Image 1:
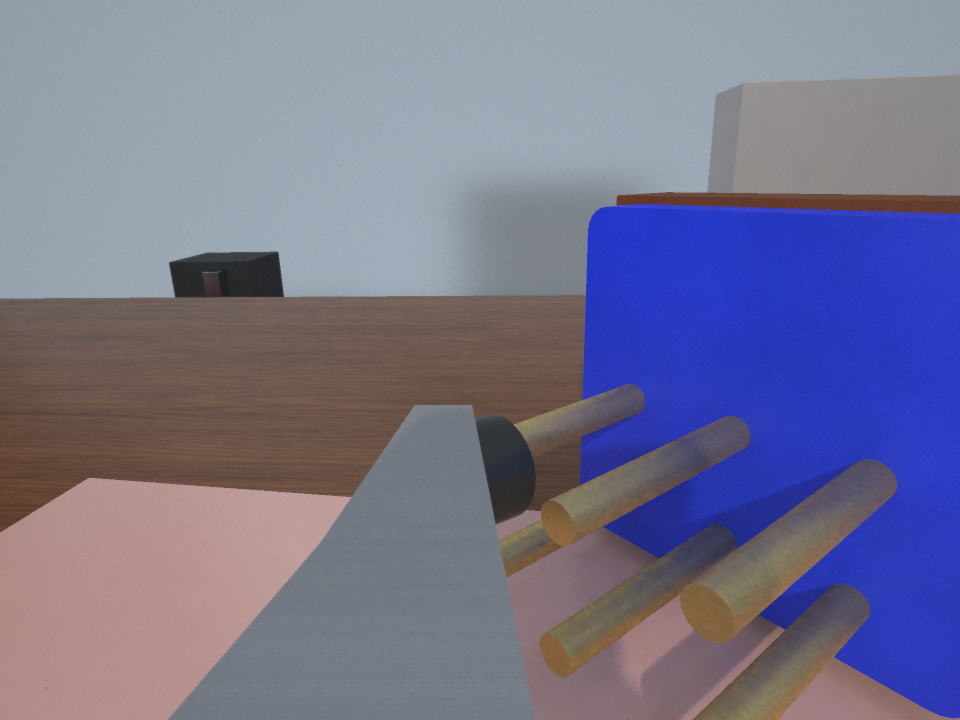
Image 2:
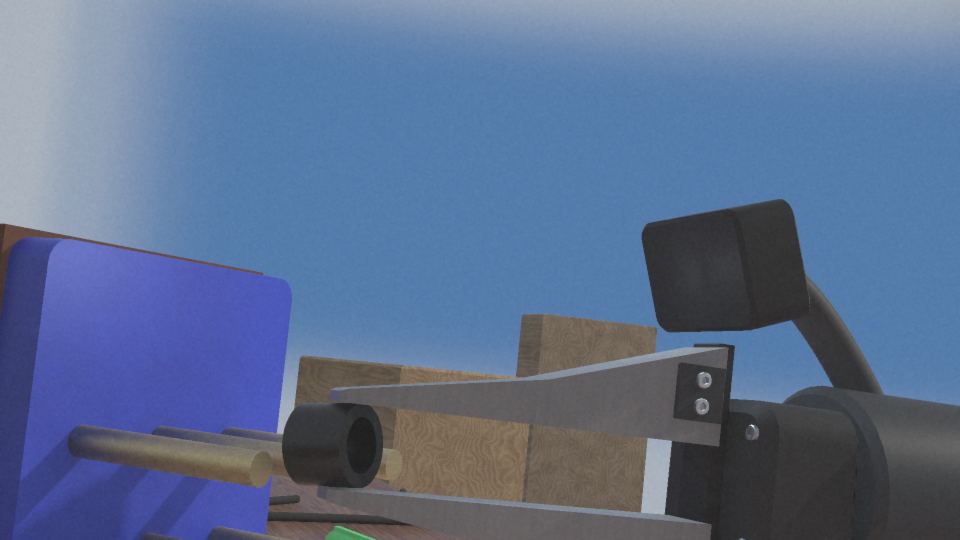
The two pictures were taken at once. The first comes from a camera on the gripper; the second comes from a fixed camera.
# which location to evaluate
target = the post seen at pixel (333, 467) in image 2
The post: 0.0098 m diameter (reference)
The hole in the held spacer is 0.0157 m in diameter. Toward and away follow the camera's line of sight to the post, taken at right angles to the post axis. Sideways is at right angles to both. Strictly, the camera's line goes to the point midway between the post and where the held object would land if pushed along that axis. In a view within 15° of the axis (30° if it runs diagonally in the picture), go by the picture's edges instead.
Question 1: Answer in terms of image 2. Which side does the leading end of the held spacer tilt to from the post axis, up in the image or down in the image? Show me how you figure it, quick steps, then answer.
Leading end at [305, 444]
10 mm back along its center line: [335, 444]
If it were straight, that would be at [334, 448]
The difference has a component of 3.5 px up in the image
At about 3.61 px/mm, that's 3.5 / 3.61 = 1.0 mm
Its rear end leans asin(1.0 / 10) = 6° that way, so its leading end points down in the image
Answer: Down
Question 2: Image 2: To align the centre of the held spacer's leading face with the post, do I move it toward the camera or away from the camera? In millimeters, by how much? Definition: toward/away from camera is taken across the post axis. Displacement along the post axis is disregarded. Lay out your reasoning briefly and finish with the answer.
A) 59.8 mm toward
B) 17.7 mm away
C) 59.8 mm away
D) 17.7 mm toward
Image 2: leading end at [305, 444], post at [333, 467]
Image 1: leading end at [499, 465], post at [557, 523]
Let g be the gap along the axis, d the offset away from image 2's camera, and s the offset downward in image 2
s ≈ -5.4 mm
In image 2 it looks -8.8 mm out along the axis: 0.83 g + 0.56 d = -8.8
In image 1 it looks 5.7 mm out along the axis: 0.8 g - 0.4 d + 0.45 s = 5.7
Solving: g = 1.3 mm, d = -17.7 mm
Answer: B
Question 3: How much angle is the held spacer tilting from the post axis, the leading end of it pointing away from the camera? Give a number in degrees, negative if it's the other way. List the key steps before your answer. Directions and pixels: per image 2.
If it were straight, the held spacer would be seen about 54° from end-on
It's seen about 56° from end-on
Its rear end leans 56 - 54 = 2° away from the camera, so its leading end points toward the camera
Answer: -2
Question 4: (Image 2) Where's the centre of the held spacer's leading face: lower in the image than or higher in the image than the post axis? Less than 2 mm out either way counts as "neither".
Higher
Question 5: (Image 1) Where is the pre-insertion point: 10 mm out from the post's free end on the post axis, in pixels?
[521, 541]
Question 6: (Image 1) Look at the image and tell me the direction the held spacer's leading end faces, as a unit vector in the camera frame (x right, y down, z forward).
[0.76, -0.12, 0.63]
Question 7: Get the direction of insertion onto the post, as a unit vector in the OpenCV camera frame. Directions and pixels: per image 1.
[0.79, -0.20, 0.58]
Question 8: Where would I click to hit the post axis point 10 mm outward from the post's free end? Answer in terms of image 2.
[361, 471]
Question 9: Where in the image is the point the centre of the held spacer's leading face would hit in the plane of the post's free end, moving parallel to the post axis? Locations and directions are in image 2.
[301, 443]
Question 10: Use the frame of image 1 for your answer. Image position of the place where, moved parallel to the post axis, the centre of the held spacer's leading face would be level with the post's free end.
[503, 463]
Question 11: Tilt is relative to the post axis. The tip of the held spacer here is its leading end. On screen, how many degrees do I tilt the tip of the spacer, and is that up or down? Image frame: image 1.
3°, up
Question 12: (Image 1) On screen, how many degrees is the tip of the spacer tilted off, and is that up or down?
3°, down
